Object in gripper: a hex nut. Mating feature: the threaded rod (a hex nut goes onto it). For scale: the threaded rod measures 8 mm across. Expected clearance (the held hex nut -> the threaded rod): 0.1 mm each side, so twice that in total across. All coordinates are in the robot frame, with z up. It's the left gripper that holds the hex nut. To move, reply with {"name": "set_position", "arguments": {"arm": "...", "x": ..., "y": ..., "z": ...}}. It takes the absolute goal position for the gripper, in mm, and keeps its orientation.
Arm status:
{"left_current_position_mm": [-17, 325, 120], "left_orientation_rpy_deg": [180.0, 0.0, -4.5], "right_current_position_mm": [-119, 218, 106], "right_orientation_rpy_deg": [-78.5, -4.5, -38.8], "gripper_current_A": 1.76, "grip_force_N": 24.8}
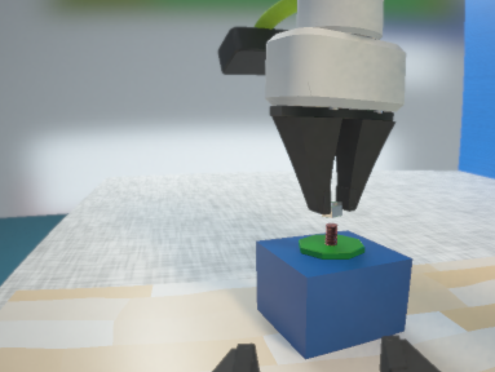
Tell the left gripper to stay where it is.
{"name": "set_position", "arguments": {"arm": "left", "x": -17, "y": 325, "z": 120}}
